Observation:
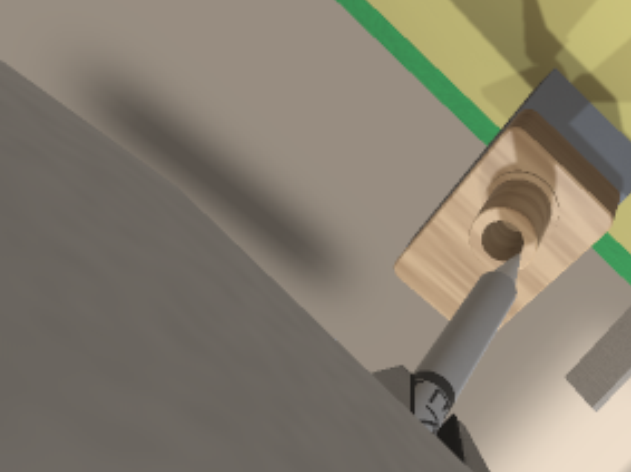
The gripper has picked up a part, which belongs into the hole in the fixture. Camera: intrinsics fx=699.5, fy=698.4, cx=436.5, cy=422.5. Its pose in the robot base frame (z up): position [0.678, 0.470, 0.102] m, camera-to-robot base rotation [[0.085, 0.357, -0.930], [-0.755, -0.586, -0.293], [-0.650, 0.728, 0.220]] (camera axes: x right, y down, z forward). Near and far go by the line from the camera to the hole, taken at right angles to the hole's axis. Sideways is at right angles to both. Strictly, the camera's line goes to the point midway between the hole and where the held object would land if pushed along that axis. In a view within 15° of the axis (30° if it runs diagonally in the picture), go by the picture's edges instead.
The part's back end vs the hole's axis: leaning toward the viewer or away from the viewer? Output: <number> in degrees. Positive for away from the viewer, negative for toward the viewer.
-1

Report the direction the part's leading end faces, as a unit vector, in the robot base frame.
[-0.85, -0.13, -0.50]

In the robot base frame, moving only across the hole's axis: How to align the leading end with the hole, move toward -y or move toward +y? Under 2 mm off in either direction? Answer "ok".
+y

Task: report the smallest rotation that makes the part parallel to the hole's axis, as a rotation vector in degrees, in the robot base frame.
[2, 0, -3]

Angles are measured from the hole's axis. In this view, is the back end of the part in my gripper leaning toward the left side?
Yes

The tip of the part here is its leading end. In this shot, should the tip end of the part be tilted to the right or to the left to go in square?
It should be tilted to the left.

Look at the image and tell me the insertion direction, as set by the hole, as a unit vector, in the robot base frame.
[-0.86, -0.08, -0.50]

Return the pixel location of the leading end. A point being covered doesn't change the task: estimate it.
(519, 255)

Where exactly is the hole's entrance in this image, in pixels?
(502, 241)

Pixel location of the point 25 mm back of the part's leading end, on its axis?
(492, 296)

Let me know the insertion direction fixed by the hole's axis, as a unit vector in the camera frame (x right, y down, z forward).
[0.31, -0.63, 0.71]

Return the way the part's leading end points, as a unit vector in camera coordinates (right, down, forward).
[0.35, -0.59, 0.72]

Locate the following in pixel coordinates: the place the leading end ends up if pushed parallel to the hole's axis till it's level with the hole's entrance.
(522, 248)

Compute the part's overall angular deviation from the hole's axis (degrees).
3 degrees
